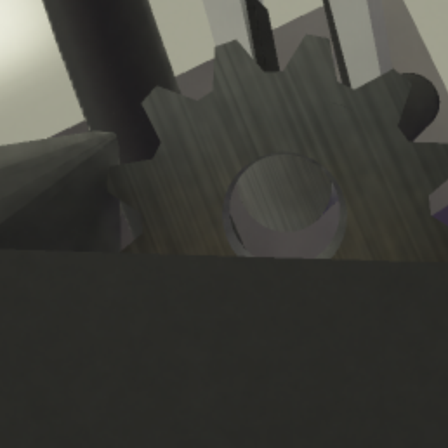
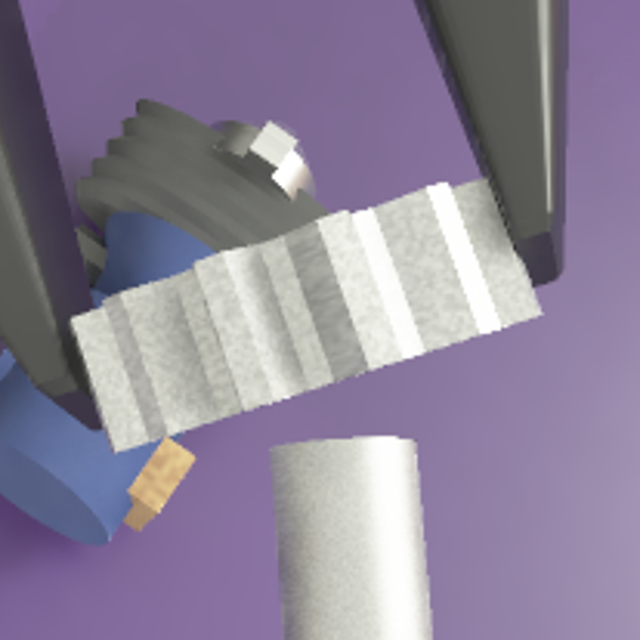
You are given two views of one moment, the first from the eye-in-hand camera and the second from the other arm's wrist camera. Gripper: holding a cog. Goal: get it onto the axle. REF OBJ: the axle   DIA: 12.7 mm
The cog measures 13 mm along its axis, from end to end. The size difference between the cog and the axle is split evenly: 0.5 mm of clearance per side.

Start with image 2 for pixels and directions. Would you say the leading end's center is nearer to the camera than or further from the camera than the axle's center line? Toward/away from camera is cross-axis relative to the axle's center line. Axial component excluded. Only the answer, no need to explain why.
Further
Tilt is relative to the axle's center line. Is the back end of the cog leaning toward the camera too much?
Yes
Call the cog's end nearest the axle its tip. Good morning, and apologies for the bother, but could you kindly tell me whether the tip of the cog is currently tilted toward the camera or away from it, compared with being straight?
Away
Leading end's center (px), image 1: (284, 209)
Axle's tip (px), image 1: (283, 183)
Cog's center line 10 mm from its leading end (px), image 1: (284, 213)
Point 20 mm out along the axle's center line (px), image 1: (238, 212)
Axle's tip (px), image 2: (341, 445)
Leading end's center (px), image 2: (322, 386)
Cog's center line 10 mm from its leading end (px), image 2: (285, 282)
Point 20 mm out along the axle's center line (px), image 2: (324, 227)
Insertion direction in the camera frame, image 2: [0.03, 0.98, -0.21]
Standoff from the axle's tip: 5.8 mm
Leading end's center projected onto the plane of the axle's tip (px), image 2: (327, 449)
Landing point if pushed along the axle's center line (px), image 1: (295, 201)
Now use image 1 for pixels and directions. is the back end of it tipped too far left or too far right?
right
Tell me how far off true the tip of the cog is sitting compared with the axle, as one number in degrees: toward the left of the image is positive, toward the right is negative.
13.8°
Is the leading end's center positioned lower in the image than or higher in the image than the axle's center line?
Lower
